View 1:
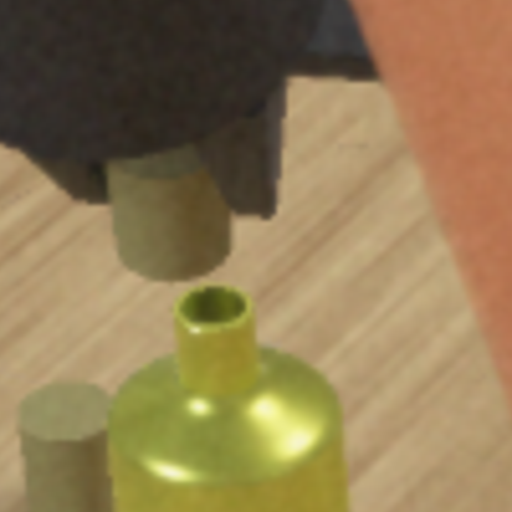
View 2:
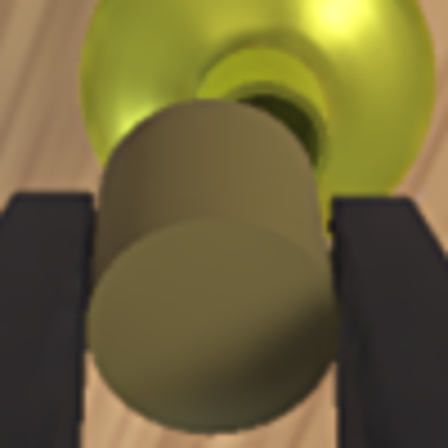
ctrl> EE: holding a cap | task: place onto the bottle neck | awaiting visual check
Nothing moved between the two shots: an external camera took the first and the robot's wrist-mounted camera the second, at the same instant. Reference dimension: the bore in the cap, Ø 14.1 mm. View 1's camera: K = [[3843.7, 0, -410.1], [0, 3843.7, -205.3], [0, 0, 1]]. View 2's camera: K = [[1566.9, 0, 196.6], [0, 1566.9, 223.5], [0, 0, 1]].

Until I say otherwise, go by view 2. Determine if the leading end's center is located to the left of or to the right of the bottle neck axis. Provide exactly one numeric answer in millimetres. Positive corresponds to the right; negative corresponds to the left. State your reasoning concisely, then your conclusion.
Leading end at [207, 197], bottle neck at [263, 149]
Gap along the axis ≈ 11.6 mm
Pushed straight on, it lands at [208, 154]
Its miss has a component of 54.6 px to the left
Scale that way ≈ 11.2 px/mm
Offset = 54.6 / 11.2 = 4.9 mm
=> -4.9
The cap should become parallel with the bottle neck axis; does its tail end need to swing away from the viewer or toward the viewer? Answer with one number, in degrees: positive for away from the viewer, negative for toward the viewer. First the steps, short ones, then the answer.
If it were straight, the cap would be seen about 19° from end-on
It's seen about 27° from end-on
Its tail end leans 27 - 19 = 8° away from the viewer, so its leading end points toward the viewer
=> -8
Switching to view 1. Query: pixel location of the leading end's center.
[174, 243]
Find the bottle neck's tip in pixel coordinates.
[213, 306]
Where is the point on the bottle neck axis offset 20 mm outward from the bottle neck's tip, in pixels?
[202, 198]
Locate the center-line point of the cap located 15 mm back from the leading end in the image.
[166, 170]
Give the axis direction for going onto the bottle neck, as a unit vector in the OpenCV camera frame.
[0.15, 0.88, 0.46]
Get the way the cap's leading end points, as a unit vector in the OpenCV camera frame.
[0.17, 0.80, 0.57]
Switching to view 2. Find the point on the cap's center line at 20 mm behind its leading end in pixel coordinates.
[213, 323]
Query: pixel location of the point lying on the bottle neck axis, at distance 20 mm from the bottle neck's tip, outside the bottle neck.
[269, 226]
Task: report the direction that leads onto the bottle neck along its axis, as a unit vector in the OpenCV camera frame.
[0.01, -0.34, 0.94]
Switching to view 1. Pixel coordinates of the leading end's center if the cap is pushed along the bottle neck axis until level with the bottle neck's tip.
[181, 305]
